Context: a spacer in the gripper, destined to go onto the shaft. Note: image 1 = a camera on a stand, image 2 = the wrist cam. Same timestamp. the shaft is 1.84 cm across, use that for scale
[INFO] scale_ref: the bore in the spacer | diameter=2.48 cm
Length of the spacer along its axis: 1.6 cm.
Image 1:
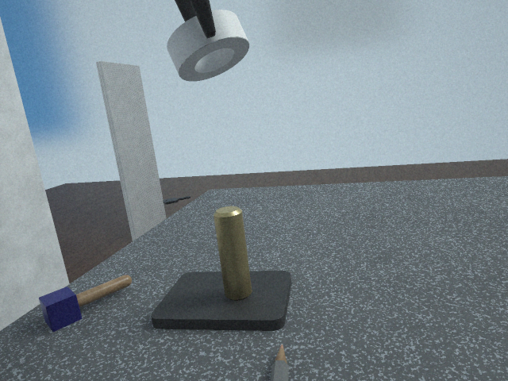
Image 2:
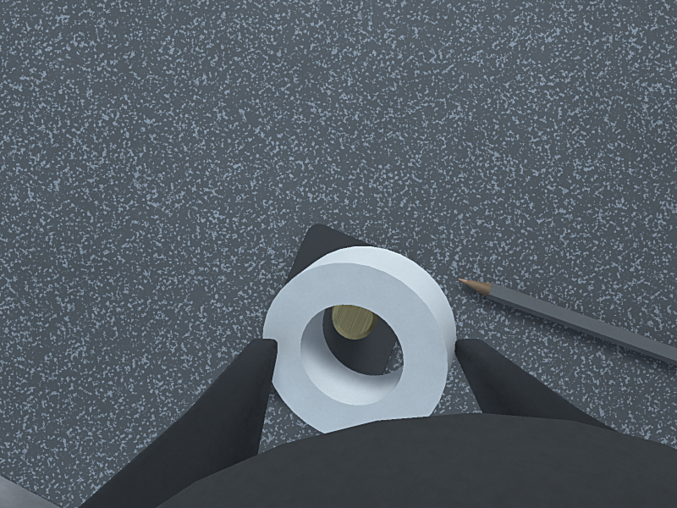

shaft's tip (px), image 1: (227, 209)
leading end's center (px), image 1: (214, 61)
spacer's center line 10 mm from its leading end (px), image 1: (207, 45)
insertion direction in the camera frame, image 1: [0.11, 0.96, 0.24]
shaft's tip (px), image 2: (354, 317)
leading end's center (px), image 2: (368, 330)
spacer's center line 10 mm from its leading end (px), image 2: (357, 345)
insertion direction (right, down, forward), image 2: [0.00, 0.03, 1.00]
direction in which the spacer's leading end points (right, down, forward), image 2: [0.31, -0.23, 0.92]
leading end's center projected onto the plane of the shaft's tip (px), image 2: (354, 306)
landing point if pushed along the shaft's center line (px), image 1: (233, 208)
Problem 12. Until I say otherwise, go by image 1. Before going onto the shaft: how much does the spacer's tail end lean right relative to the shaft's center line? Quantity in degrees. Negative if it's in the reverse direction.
-17
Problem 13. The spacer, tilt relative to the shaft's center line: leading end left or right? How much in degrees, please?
17 degrees right
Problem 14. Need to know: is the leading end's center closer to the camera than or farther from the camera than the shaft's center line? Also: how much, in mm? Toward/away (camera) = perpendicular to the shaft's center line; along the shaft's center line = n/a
1 mm farther
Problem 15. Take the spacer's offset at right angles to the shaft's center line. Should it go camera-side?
Yes.
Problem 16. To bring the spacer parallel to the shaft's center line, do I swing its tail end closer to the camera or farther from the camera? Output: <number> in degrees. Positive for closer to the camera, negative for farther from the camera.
17
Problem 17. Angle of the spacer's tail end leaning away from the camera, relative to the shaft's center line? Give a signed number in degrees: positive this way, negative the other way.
17
